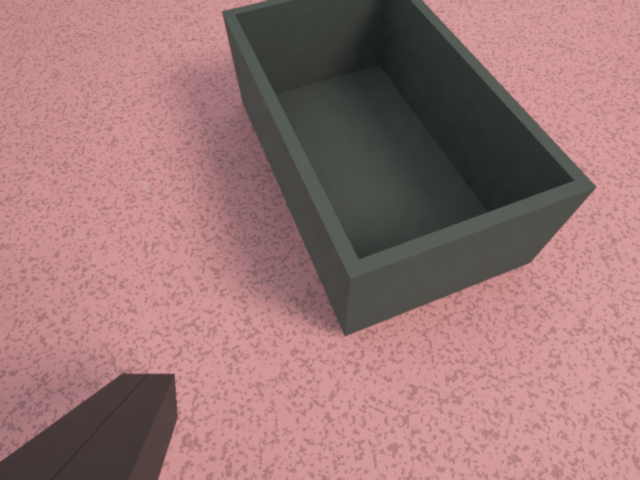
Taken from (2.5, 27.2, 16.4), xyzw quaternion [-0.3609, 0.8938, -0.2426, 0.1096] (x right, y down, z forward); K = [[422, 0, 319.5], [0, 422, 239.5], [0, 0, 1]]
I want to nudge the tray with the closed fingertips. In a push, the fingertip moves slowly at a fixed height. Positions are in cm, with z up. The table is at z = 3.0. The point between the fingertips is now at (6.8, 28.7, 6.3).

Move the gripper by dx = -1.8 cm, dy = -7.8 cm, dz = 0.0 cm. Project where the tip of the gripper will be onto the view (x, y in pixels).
(421, 231)

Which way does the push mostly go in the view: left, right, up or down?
right

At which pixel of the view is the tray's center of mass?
(370, 143)

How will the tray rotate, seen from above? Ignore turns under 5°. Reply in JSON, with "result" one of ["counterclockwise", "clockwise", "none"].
{"result": "counterclockwise"}
